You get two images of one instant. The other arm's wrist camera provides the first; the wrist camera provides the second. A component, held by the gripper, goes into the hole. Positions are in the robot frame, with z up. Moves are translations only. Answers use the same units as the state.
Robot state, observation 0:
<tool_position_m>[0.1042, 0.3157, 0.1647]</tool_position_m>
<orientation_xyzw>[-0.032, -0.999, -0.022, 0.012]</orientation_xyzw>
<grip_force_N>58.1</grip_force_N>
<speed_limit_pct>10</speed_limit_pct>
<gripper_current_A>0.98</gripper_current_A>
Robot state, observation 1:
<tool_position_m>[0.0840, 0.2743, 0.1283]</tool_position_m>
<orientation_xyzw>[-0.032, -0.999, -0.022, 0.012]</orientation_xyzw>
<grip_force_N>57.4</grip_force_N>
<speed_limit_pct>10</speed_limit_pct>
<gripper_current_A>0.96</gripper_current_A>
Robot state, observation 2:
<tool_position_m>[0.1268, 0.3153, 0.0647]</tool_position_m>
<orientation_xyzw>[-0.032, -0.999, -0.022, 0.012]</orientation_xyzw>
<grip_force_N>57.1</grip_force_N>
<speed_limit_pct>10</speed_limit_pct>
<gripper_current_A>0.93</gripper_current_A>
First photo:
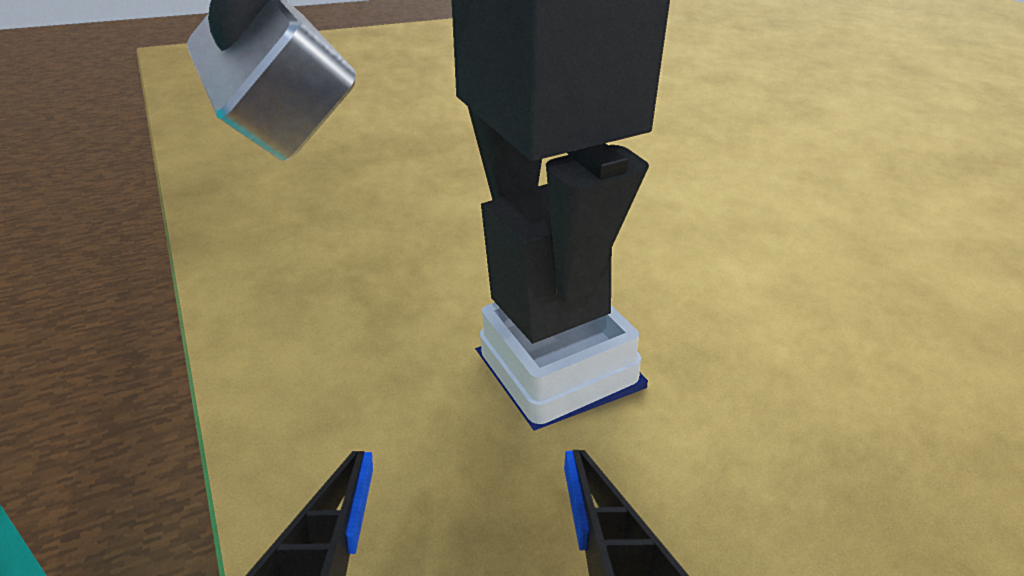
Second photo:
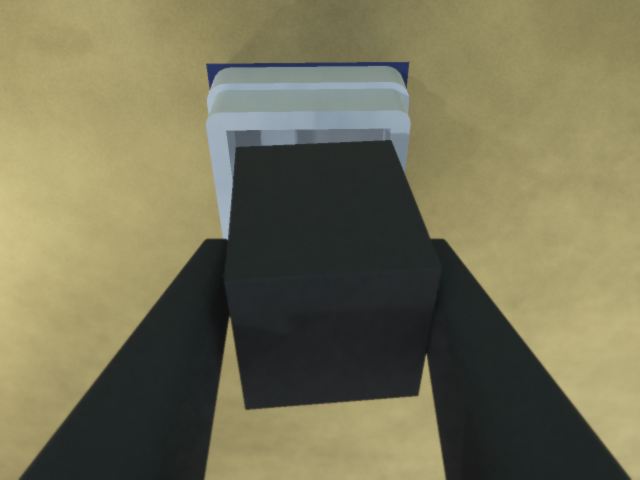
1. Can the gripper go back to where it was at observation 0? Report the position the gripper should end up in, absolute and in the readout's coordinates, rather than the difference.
[0.1042, 0.3157, 0.1647]
